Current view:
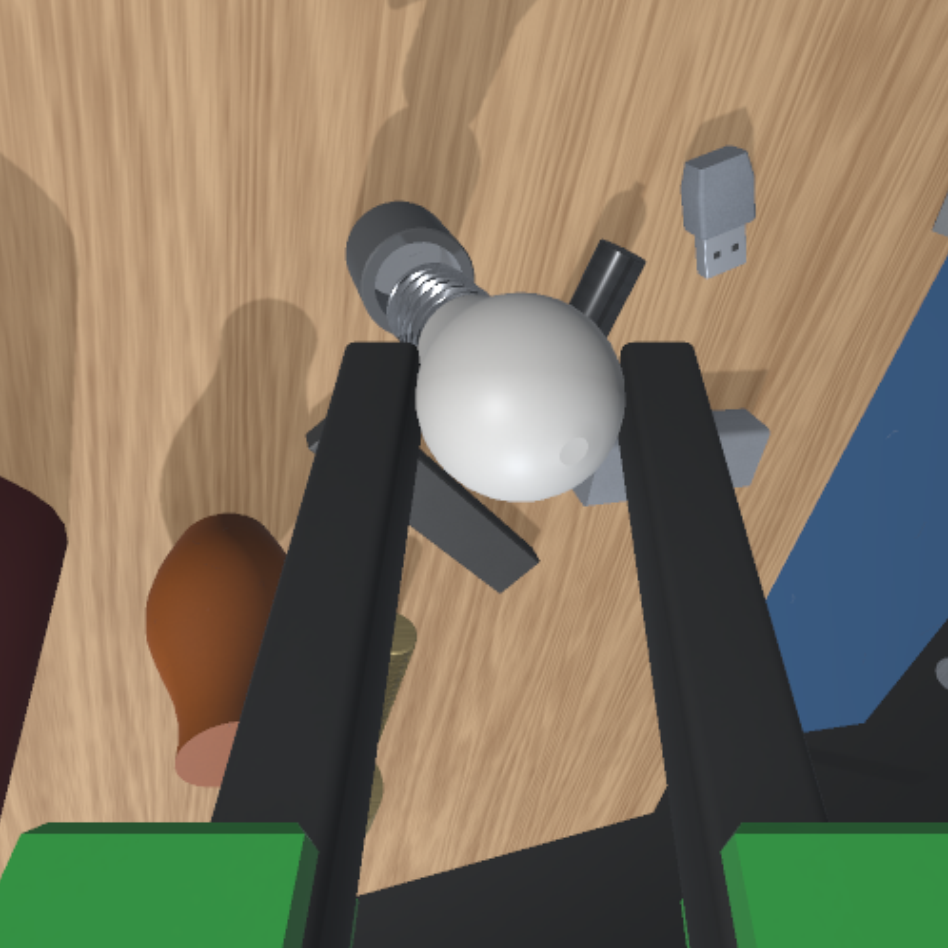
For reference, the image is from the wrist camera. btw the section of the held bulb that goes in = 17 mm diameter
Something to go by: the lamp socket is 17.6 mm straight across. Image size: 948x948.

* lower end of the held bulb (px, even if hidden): [429, 305]
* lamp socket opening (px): [419, 286]
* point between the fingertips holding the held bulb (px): [519, 370]
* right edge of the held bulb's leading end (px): [468, 297]
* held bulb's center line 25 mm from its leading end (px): [488, 365]
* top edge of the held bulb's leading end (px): [426, 265]
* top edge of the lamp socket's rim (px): [416, 242]
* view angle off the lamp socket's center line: 25°
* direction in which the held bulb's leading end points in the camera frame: [-0.46, -0.48, 0.74]
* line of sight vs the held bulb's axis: 30°
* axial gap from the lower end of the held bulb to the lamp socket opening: 12.1 mm
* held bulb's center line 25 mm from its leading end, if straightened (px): [470, 369]
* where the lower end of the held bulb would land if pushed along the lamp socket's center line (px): [413, 281]
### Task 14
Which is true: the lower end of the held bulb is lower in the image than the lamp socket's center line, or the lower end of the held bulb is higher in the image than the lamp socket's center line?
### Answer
higher
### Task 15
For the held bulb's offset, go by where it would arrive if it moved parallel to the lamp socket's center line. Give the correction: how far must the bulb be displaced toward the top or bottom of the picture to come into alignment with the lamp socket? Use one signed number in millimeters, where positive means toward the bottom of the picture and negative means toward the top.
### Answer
+1.1 mm
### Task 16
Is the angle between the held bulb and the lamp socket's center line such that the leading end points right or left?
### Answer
left
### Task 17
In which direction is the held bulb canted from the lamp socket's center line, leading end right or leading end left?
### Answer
left
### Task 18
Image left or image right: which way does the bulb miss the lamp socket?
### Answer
Image left
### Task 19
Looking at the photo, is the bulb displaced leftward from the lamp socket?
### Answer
Yes
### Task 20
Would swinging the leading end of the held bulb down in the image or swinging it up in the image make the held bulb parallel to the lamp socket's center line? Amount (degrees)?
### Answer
0°
